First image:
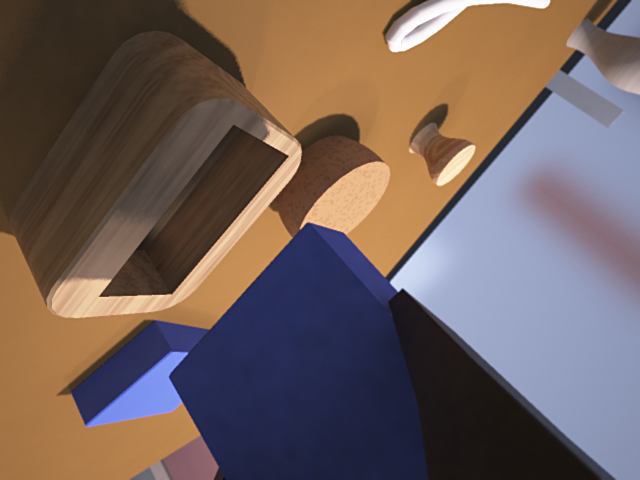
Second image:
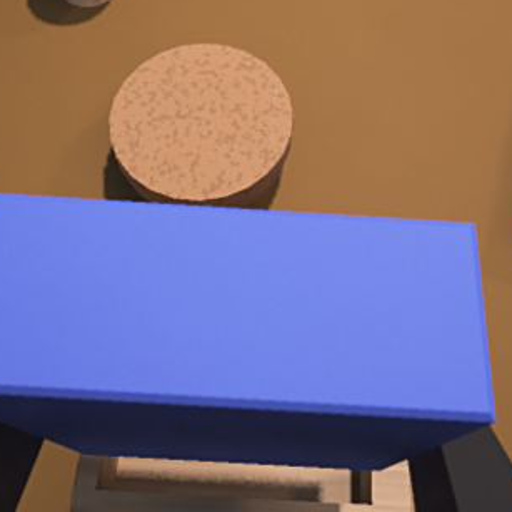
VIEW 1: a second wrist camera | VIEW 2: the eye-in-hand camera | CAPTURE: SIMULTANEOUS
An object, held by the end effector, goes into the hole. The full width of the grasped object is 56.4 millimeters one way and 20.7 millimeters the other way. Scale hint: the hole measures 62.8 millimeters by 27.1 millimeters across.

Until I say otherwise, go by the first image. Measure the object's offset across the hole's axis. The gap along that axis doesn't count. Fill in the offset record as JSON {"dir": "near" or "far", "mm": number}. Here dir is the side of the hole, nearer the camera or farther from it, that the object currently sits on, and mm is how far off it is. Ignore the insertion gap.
{"dir": "far", "mm": 1.4}
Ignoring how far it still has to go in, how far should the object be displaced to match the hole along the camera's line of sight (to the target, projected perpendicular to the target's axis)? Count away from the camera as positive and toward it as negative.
-1.4 mm
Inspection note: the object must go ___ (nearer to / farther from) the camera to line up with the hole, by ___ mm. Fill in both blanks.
Nearer to, 1.4 mm
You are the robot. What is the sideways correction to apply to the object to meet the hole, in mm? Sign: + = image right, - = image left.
-0.7 mm
